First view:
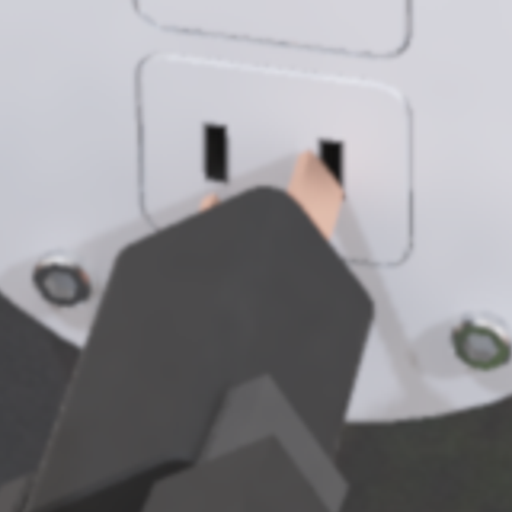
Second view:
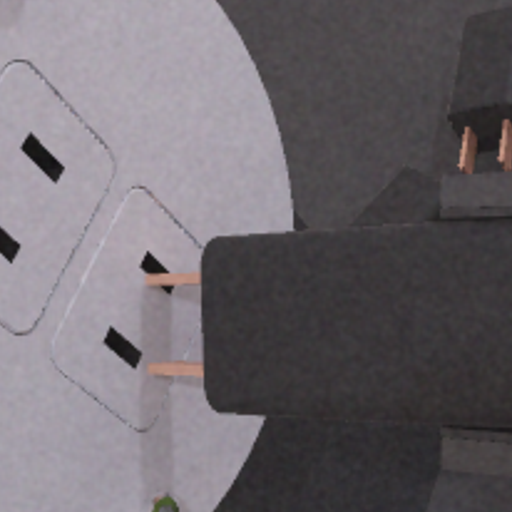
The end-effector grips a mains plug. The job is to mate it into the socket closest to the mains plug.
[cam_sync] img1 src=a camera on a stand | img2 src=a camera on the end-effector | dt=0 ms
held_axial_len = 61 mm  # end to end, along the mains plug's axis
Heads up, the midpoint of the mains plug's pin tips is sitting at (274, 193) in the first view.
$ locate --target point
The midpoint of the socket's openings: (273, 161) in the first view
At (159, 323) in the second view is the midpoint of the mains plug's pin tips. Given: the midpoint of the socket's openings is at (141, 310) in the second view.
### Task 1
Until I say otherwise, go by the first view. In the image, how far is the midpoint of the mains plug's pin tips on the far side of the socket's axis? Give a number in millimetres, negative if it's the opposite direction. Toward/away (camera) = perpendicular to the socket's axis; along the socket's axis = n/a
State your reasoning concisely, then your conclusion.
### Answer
The first view: tip at (274, 193), socket at (273, 161)
The second view: tip at (159, 323), socket at (141, 310)
Let g be the gap along the axis, d the offset away from the first view's camera, and s the offset to the right in the first view
s ≈ 1.4 mm
In the first view it looks 3.1 mm out along the axis: 0.61 g + 0.79 d = 3.1
In the second view it looks 1.8 mm across the axis (down is positive): 0.76 d - 0.65 s = 1.8
Solving: g = 0.5 mm, d = 3.6 mm
Final answer: 3.6
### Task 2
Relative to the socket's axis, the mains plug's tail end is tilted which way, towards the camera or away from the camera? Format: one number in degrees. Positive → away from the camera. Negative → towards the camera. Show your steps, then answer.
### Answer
If it were straight, the mains plug would be seen about 38° from end-on
It's seen about 37° from end-on
Its tail end leans 38 - 37 = 1° towards the camera, so its tip points away from the camera
Final answer: -1
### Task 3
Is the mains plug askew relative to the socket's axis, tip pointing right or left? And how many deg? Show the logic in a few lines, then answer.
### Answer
Tip at (274, 193)
30 mm back along its center line: (219, 363)
If it were straight, that would be at (203, 361)
The difference has a component of 16.1 px right
At about 9.9 px/mm, that's 16.1 / 9.9 = 1.6 mm
Its tail end leans asin(1.6 / 30) = 3° that way, so its tip points left
Final answer: left, 3°
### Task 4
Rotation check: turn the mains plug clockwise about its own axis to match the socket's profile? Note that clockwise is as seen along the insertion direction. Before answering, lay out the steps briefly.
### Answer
Across its tip, its midline runs from (257, 171) to (290, 215)
Matched to the socket, that would run from (273, 169) to (274, 217)
So it's rolled about 34° counterclockwise
Final answer: yes
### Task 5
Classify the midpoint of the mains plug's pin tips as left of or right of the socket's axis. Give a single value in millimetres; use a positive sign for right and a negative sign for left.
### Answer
1.4
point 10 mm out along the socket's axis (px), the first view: (250, 214)
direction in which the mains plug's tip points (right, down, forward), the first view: [0.25, -0.46, 0.85]
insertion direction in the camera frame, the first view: [0.31, -0.45, 0.84]
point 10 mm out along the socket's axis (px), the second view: (191, 313)
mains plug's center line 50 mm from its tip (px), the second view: (469, 321)
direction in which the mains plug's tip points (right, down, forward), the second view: [-0.88, 0.03, 0.47]
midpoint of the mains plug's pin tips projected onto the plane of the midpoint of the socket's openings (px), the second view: (156, 323)
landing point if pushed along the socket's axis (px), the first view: (275, 190)
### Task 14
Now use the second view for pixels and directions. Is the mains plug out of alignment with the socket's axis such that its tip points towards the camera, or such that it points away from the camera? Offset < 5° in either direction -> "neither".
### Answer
neither
